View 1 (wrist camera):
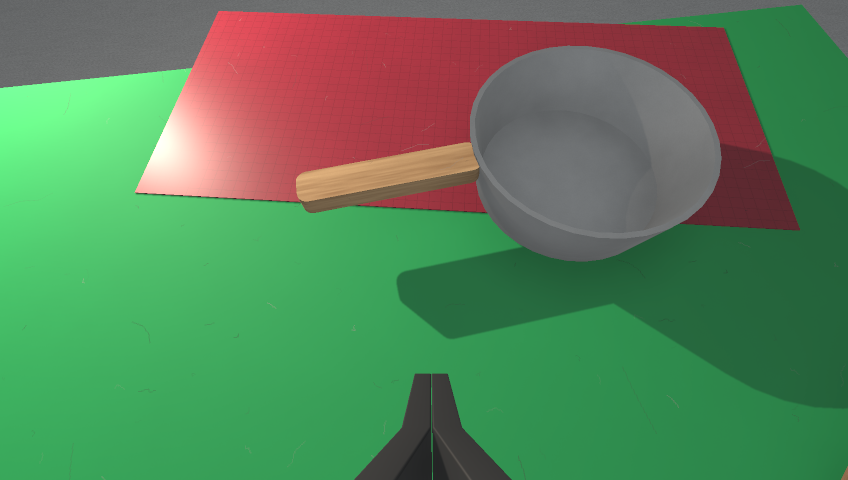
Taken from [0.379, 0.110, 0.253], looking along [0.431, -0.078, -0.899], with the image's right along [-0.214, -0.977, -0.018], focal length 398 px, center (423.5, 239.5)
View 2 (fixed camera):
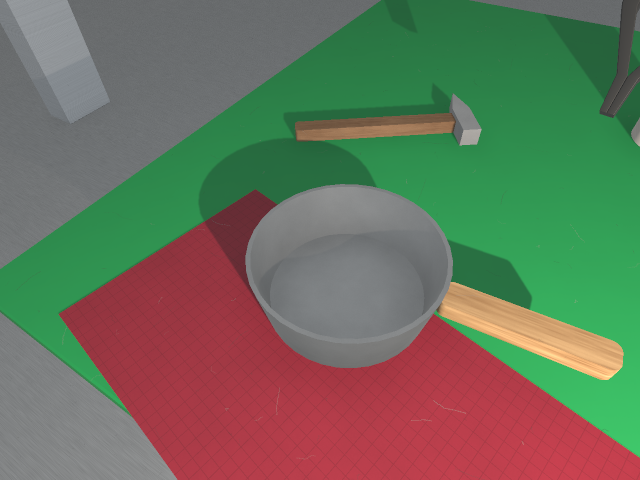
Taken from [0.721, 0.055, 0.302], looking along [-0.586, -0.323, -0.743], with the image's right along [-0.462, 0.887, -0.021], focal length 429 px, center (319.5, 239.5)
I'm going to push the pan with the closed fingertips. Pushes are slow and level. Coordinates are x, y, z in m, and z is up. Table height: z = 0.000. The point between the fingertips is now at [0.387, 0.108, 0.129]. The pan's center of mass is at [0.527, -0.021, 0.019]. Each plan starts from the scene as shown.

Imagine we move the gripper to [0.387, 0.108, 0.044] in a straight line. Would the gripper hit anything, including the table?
No.

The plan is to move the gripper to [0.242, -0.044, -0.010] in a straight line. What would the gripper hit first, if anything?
The hammer

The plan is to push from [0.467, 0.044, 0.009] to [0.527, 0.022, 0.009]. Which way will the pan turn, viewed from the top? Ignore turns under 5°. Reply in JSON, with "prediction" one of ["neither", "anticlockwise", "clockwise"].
{"prediction": "clockwise"}
